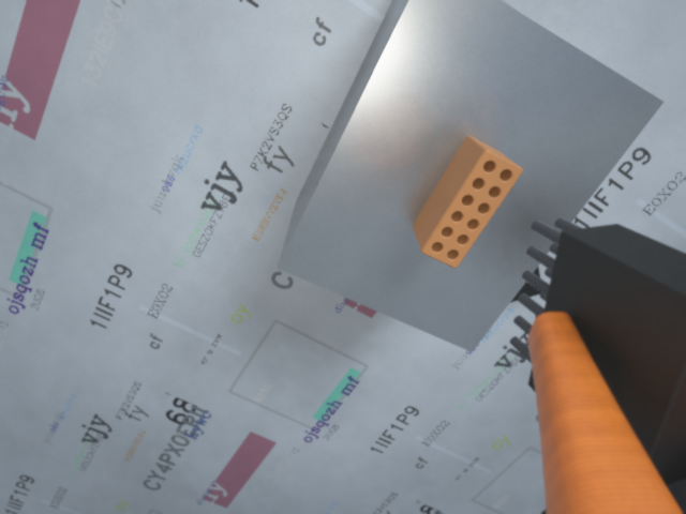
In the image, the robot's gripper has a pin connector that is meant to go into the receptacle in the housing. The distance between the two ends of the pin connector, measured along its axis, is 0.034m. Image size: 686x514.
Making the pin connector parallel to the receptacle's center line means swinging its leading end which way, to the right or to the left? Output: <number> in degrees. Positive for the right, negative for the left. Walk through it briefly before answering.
Leading end at (535, 284)
30 mm back along its center line: (673, 383)
If it were straight, that would be at (617, 391)
The difference has a component of 61.2 px to the right
At about 7.23 px/mm, that's 61.2 / 7.23 = 8.5 mm
Its tail end leans asin(8.5 / 30) = 16° that way, so its leading end points to the left
So: 16

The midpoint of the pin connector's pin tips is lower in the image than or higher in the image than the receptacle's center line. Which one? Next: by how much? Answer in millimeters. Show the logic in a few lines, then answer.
Leading end at (535, 284), receptacle at (470, 213)
Gap along the axis ≈ 37.1 mm
Pushed straight in, it lands at (483, 217)
Its miss has a component of 4.5 px toward the bottom of the picture
Scale that way ≈ 3.54 px/mm
Offset = 4.5 / 3.54 = 1.3 mm
So: Lower, 1.3 mm

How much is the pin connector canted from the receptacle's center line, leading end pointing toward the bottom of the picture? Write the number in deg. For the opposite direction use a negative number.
0

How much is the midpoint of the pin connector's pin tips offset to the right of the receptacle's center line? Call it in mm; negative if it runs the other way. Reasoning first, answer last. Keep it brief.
Leading end at (535, 284), receptacle at (470, 213)
Gap along the axis ≈ 37.1 mm
Pushed straight in, it lands at (483, 217)
Its miss has a component of 13.5 px to the right
Scale that way ≈ 3.73 px/mm
Offset = 13.5 / 3.73 = 3.6 mm
So: 3.6

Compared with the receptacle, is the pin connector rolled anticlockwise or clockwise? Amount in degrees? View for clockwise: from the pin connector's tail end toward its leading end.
Anticlockwise, 27 deg

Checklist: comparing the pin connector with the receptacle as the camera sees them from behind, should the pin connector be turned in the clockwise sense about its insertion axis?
Yes

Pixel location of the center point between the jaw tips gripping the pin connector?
(609, 324)

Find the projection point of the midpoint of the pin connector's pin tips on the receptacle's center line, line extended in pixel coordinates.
(518, 278)
